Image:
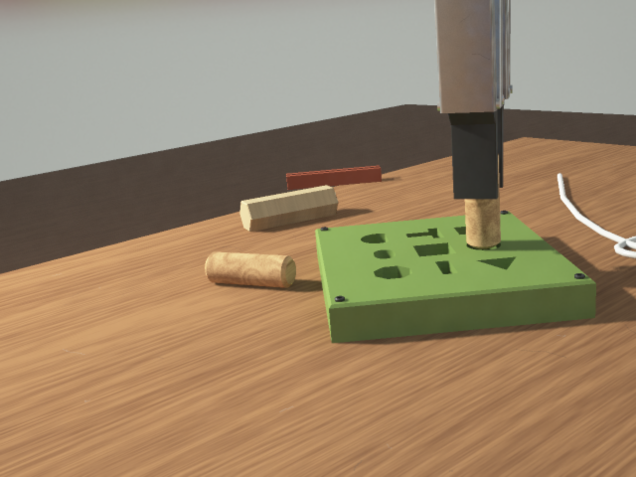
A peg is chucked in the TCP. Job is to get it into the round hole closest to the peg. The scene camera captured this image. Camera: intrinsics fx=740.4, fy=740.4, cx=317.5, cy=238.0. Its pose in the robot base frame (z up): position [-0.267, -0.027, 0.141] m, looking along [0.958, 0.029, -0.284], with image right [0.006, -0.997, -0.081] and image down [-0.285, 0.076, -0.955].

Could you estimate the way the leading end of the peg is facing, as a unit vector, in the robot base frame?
[0.10, -0.03, -0.99]
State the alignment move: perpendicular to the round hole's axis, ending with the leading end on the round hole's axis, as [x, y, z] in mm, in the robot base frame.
[1.6, -0.3, 0.0]
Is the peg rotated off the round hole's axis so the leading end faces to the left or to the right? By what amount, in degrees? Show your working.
Leading end at (483,243)
20 mm back along its center line: (482,208)
If it were straight, that would be at (483,207)
The difference has a component of 0.6 px to the left
At about 1.96 px/mm, that's 0.6 / 1.96 = 0.3 mm
Its top leans asin(0.3 / 20) = 1° that way, so its leading end points to the right
So: Right, 1°
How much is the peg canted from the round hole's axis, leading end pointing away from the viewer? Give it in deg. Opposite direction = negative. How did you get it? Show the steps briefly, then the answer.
Leading end at (483,243)
20 mm back along its center line: (482,208)
If it were straight, that would be at (483,207)
The difference has a component of 1.0 px toward the viewer
At about 0.49 px/mm, that's 1.0 / 0.49 = 2.0 mm
Its top leans asin(2.0 / 20) = 6° that way, so its leading end points away from the viewer
So: 6
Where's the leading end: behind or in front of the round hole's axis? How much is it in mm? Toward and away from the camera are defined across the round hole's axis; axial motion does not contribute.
In front, 1.6 mm
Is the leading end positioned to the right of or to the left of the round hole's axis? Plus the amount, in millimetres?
Right, 0.1 mm
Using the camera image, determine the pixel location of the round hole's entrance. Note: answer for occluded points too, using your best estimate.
(483,244)
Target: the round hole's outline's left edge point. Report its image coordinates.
(466,245)
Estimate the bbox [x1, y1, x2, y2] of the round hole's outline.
[466, 239, 500, 250]
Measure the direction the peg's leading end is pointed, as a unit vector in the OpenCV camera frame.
[0.12, 0.92, 0.37]
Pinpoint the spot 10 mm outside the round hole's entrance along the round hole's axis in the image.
(483,226)
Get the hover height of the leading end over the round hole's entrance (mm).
1.2 mm
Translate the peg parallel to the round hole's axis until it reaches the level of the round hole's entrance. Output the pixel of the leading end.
(483,245)
